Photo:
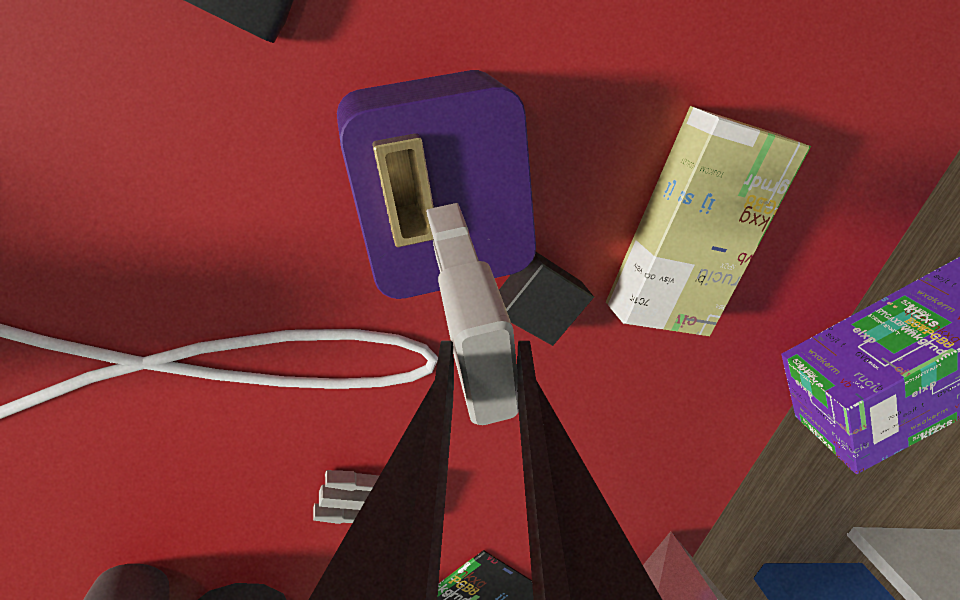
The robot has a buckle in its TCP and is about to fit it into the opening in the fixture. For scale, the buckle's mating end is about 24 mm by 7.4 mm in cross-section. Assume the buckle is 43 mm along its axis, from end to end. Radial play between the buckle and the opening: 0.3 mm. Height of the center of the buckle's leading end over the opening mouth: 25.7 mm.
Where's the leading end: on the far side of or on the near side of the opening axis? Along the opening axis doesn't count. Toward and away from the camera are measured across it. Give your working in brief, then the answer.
Leading end at [449, 243], opening at [408, 195]
Gap along the axis ≈ 25.7 mm
Pushed straight in, it lands at [431, 206]
Its miss has a component of 18.7 px to the far side
Scale that way ≈ 3.5 px/mm
Offset = 18.7 / 3.5 = 5.3 mm
=> Far side
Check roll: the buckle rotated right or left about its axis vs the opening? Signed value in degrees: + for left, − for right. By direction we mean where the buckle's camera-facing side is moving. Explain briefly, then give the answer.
Across its leading end, its midline runs from [433, 247] to [464, 240]
Matched to the opening, that would run from [433, 246] to [464, 240]
So it's rolled about 2° left
=> 2
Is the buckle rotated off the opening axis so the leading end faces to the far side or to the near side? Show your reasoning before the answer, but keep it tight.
If it were straight, the buckle would be seen about 26° from end-on
It's seen about 38° from end-on
Its back end leans 38 - 26 = 12° to the far side, so its leading end points to the near side
=> Near side
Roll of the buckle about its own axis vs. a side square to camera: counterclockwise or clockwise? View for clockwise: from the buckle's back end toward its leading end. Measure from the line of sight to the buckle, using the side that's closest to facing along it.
Clockwise
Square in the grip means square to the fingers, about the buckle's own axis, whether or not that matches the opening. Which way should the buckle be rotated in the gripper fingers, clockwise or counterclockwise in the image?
Clockwise
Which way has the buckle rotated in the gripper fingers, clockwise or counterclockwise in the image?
Counterclockwise
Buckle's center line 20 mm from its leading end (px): [466, 298]
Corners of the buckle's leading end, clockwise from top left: [426, 209], [458, 202], [469, 274], [440, 281]
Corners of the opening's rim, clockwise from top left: [384, 153], [414, 147], [430, 233], [402, 239]
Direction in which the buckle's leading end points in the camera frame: [-0.23, -0.66, 0.72]
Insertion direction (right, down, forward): [-0.24, -0.49, 0.84]
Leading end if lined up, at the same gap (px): [422, 232]
